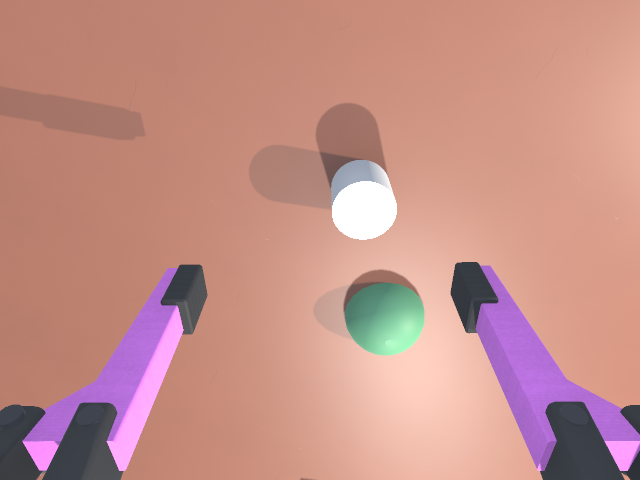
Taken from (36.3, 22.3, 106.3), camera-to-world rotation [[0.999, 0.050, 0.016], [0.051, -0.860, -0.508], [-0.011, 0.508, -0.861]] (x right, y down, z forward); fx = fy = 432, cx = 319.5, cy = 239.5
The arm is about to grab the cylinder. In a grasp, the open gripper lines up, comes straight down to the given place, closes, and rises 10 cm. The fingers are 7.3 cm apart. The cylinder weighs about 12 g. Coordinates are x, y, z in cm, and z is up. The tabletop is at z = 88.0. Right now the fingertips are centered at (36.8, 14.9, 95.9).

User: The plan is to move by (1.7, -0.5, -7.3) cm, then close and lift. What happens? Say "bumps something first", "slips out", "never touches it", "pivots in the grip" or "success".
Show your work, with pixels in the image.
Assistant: Open fingertips: (282, 196) and (446, 194)
Their height above the table: 0.6 cm
Way in: clear.
The fingers overlap it by 1.8 cm from their tips.
Width at the pads: 2.6 cm
Once gripped, the pads press on it head-on.
Weight: about 12 g
Center of mass: (362, 198), 0.1 cm horizontally from the middle of where it's gripped
The pads can hold that.
Answer: success

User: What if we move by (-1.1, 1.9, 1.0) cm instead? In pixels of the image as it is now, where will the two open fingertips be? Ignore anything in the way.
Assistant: (148, 241) and (435, 239)

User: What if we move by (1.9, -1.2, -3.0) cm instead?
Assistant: (277, 261) and (475, 260)
